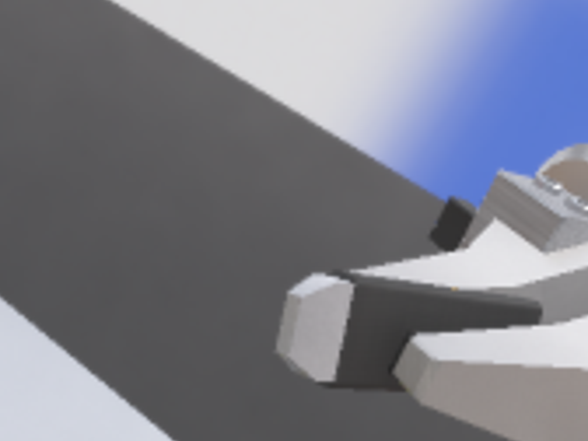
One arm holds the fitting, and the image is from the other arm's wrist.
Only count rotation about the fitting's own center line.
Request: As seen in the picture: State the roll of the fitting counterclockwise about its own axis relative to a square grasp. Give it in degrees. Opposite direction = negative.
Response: 19
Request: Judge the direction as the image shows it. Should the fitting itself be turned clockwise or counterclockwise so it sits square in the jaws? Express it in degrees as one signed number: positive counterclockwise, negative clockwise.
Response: -19
